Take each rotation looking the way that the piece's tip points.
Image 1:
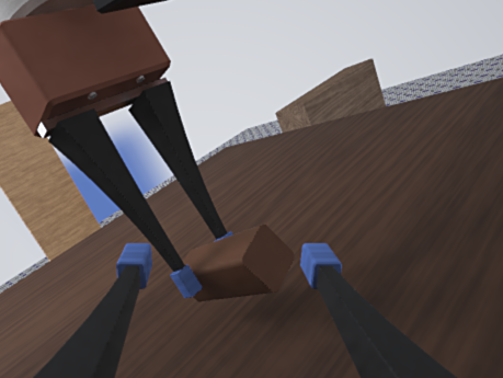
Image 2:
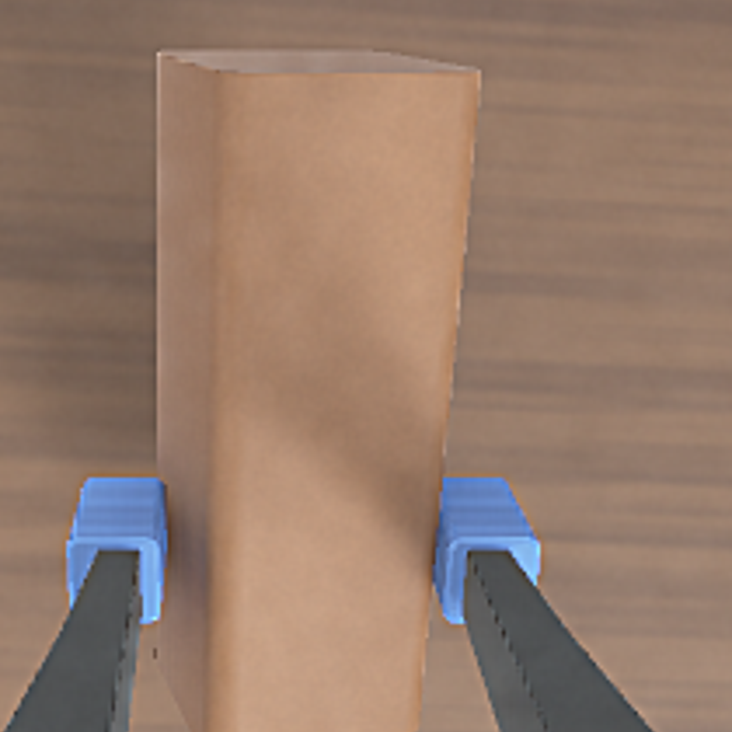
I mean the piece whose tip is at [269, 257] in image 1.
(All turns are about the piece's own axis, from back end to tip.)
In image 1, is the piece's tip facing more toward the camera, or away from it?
toward
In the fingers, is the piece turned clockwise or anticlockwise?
clockwise
